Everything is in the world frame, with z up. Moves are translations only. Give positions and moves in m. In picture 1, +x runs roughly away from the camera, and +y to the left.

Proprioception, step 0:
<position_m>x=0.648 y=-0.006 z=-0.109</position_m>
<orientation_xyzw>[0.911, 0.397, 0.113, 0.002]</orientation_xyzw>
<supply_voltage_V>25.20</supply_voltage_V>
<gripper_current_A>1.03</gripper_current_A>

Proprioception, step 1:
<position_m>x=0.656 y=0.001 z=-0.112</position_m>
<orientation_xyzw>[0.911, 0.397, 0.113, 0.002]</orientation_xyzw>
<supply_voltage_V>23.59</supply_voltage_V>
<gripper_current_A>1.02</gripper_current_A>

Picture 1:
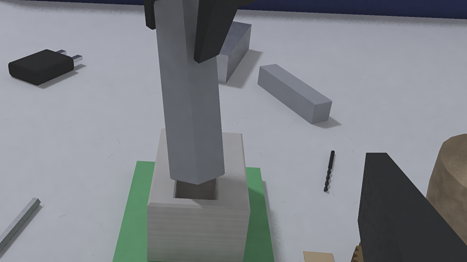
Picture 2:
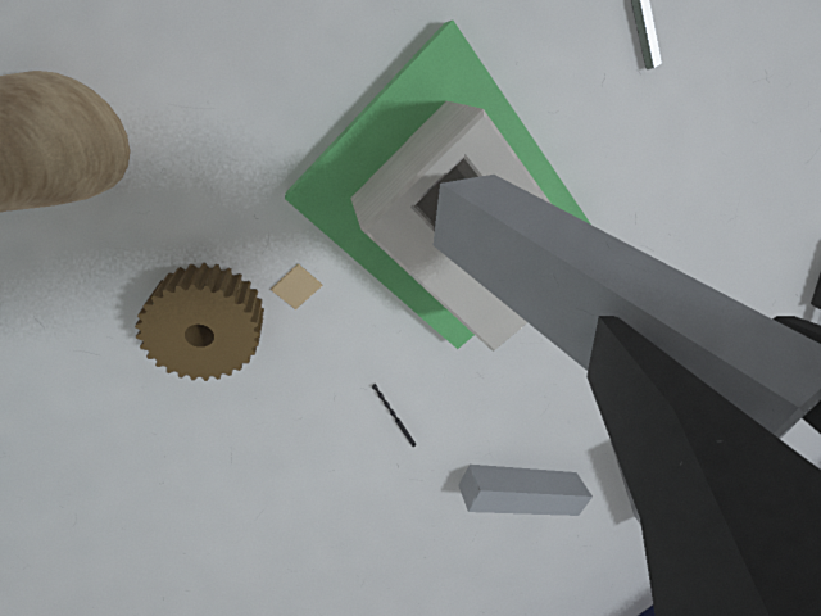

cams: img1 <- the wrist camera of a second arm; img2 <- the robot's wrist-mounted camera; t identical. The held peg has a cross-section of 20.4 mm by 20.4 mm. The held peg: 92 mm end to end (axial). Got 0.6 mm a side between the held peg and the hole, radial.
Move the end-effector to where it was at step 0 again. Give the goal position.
x=0.648 y=-0.006 z=-0.109

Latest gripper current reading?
1.02 A

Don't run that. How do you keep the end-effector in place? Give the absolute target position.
x=0.656 y=0.001 z=-0.112

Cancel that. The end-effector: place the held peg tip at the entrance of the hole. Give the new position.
x=0.658 y=0.001 z=-0.119
